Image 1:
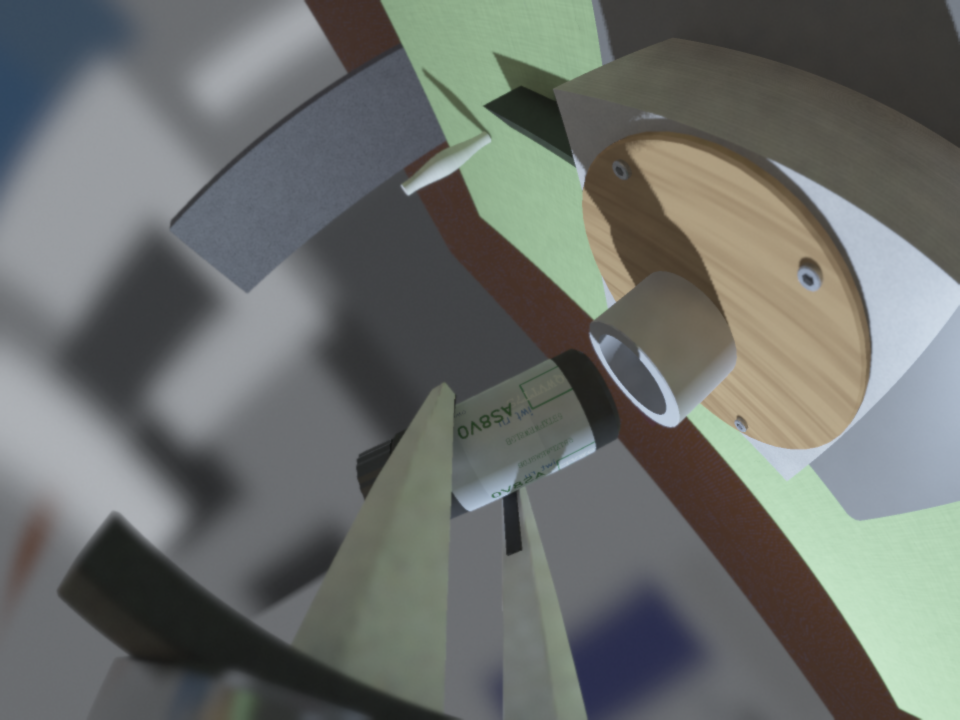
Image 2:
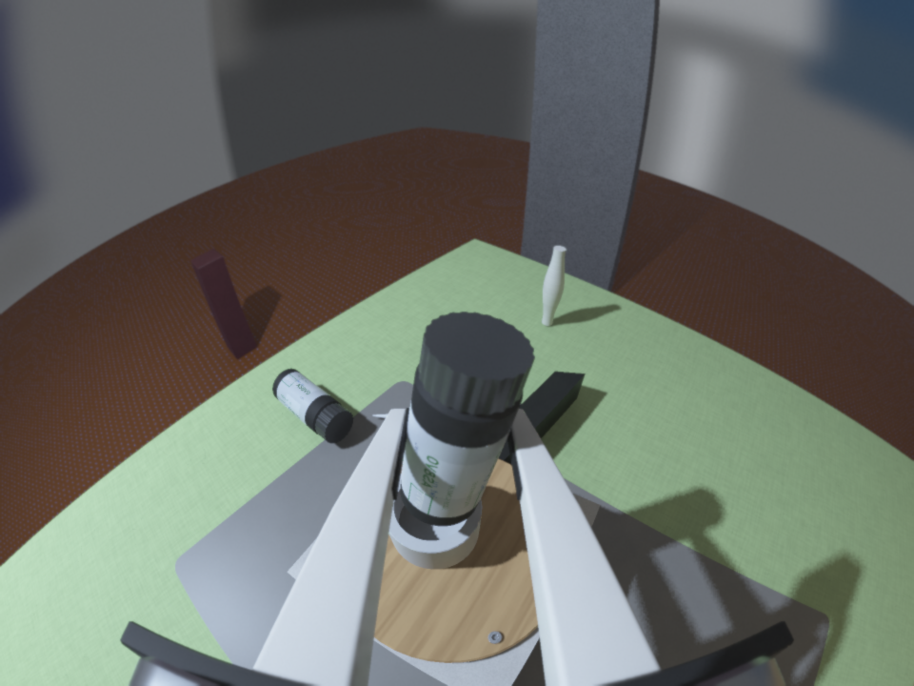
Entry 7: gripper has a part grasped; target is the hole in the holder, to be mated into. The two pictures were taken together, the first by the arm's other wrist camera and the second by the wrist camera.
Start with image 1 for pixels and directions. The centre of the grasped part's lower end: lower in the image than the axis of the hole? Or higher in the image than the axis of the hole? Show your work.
Leading end at [598, 391], hole at [631, 375]
Gap along the axis ≈ 12.7 mm
Pushed straight in, it lands at [627, 366]
Its miss has a component of 9.3 px up in the image
Scale that way ≈ 3.08 px/mm
Offset = 9.3 / 3.08 = 3.0 mm
Answer: Higher
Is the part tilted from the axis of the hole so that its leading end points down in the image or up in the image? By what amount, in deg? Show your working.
Leading end at [598, 391]
30 mm back along its center line: [512, 434]
If it were straight, that would be at [522, 451]
The difference has a component of 19.0 px up in the image
At about 3.22 px/mm, that's 19.0 / 3.22 = 5.9 mm
Its tail end leans asin(5.9 / 30) = 11° that way, so its leading end points down in the image
Answer: Down, 11°
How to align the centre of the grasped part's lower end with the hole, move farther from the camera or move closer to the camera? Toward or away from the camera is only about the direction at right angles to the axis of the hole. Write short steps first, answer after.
Image 1: leading end at [598, 391], hole at [631, 375]
Image 2: leading end at [439, 493], hole at [431, 505]
Let g be the gap along the axis, d the offset away from image 1's camera, and s the offset downward in image 1
s ≈ -3.0 mm
In image 1 it looks 11.4 mm out along the axis: 0.96 g + 0.29 d = 11.4
In image 2 it looks 4.5 mm out along the axis: 0.41 g + 0.82 d - 0.4 s = 4.5
Solving: g = 12.6 mm, d = -2.3 mm
Answer: Farther
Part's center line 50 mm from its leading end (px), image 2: [462, 410]
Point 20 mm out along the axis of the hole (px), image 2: [428, 485]
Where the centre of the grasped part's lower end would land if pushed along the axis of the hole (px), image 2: [440, 506]
